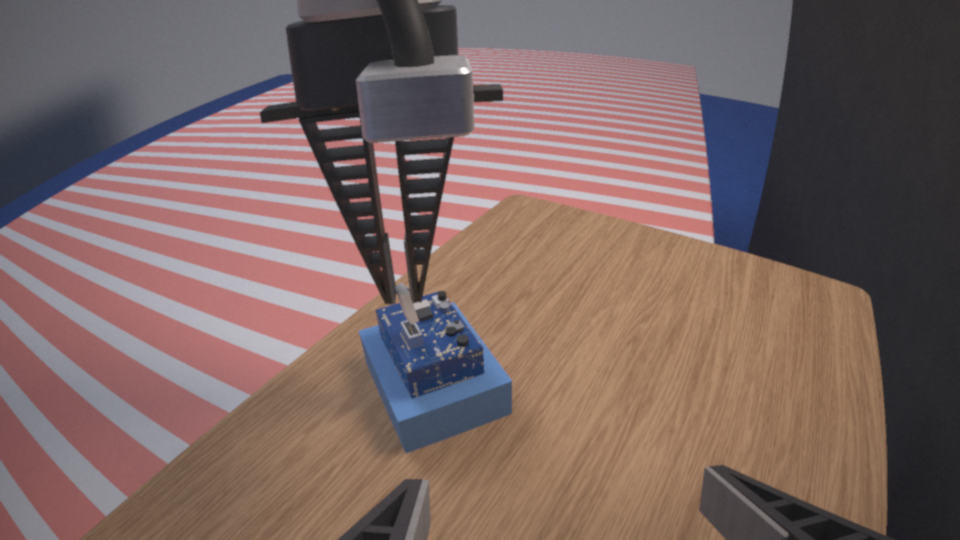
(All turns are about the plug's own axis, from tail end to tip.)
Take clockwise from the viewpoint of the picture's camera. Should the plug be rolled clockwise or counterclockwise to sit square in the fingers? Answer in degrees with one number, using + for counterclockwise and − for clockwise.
-21
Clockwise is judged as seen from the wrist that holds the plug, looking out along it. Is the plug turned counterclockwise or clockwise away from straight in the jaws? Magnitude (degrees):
counterclockwise, 21°
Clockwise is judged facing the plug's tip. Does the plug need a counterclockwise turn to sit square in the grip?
yes
